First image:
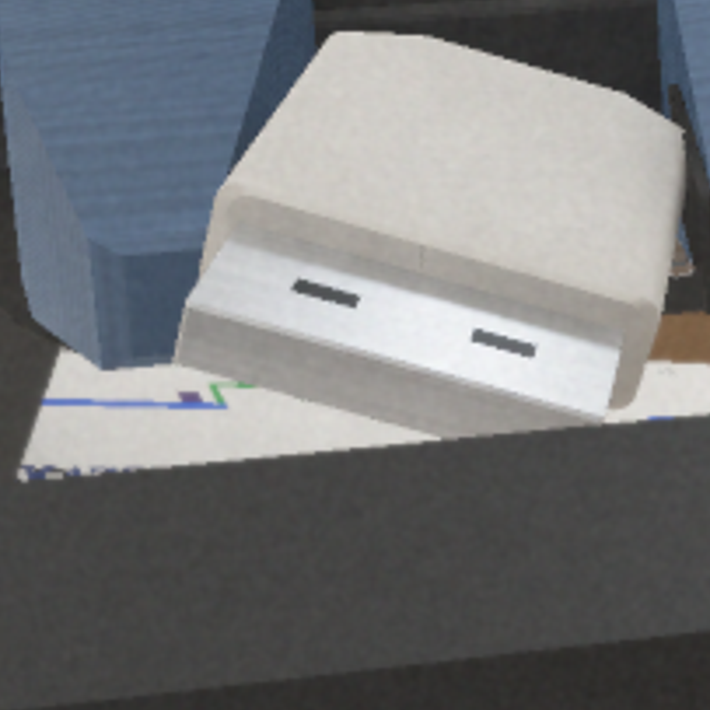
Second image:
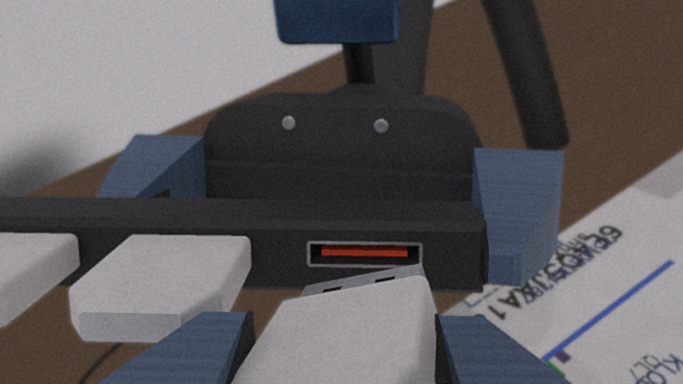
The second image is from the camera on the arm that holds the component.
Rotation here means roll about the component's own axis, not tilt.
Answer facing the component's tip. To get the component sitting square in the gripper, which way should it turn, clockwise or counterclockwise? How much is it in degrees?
18° counterclockwise
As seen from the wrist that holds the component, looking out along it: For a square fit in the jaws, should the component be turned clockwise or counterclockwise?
Clockwise
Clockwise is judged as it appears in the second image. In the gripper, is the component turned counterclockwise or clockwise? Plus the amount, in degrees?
18° counterclockwise
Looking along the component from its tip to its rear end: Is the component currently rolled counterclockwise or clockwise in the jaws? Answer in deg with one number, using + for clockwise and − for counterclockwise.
18
